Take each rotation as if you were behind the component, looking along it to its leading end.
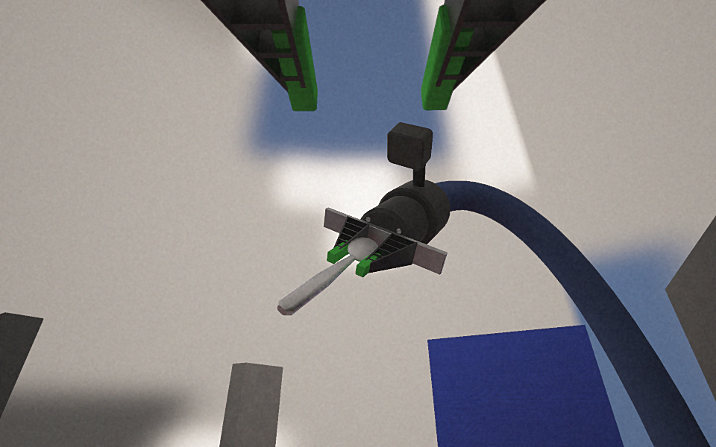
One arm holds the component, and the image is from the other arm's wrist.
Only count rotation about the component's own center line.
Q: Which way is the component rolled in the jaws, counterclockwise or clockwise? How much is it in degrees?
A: counterclockwise, 19°

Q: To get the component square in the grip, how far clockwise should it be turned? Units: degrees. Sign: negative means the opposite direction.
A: 19
